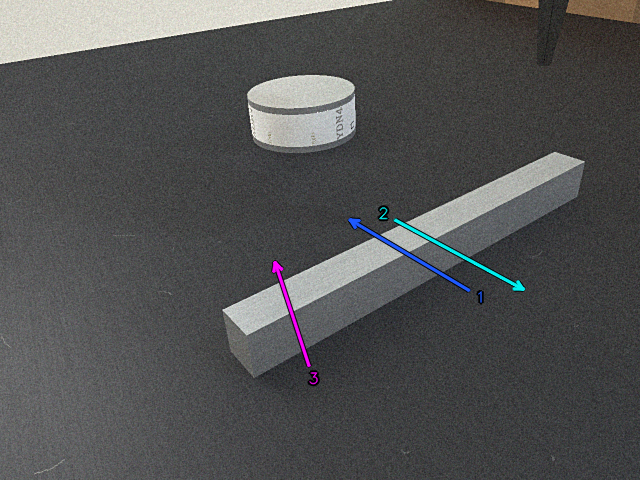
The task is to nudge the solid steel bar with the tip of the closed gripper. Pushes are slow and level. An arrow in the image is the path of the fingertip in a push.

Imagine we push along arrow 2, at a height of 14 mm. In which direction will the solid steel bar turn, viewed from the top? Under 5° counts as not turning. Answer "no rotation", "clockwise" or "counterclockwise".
counterclockwise
